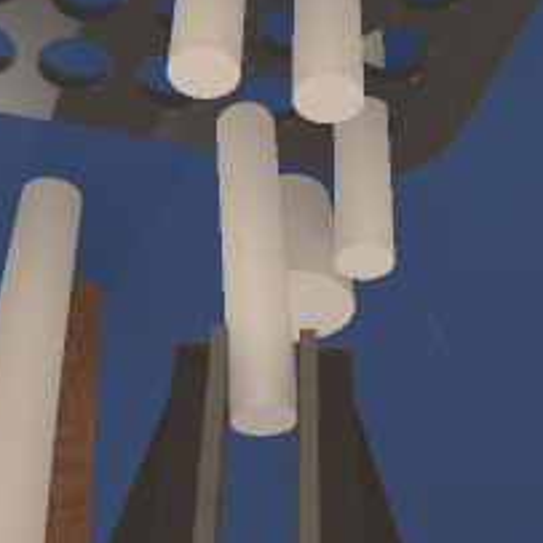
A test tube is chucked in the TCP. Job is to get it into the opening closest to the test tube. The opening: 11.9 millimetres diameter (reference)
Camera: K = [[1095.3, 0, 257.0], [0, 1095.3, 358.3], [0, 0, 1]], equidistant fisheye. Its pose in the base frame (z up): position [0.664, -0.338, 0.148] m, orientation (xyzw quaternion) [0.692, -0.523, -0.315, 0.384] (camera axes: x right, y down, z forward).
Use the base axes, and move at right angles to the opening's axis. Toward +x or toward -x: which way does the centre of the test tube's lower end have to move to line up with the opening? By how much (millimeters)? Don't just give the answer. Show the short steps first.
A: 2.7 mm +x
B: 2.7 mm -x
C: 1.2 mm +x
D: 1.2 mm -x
Move to the right ≈ 3.5 mm, along [0.22, -0.97, 0.00]
Move further from the camera ≈ 3.6 mm, along [-0.97, -0.22, 0.00]
x: 3.5 × 0.22 + 3.6 × -0.97 = -2.7 mm
So: B
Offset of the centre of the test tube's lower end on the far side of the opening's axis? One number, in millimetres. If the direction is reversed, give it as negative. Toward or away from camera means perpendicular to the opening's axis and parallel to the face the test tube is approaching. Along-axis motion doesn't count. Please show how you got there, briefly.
Tip at (245, 119), opening at (267, 102)
Gap along the axis ≈ 7.4 mm
Pushed straight in, it lands at (246, 86)
Its miss has a component of 15.2 px nearer to the camera
Scale that way ≈ 4.28 px/mm
Offset = 15.2 / 4.28 = 3.6 mm
So: -3.6
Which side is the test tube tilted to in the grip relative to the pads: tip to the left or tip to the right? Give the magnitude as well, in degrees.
left, 5 degrees
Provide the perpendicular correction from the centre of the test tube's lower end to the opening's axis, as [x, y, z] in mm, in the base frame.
[-2.7, -4.2, 0.0]
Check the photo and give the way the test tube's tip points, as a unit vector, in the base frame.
[0.00, 0.09, -1.00]
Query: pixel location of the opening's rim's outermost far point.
(266, 127)
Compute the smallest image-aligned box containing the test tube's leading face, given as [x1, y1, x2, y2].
[219, 102, 270, 136]
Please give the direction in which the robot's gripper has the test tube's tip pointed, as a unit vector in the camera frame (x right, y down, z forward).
[-0.06, -0.87, 0.49]
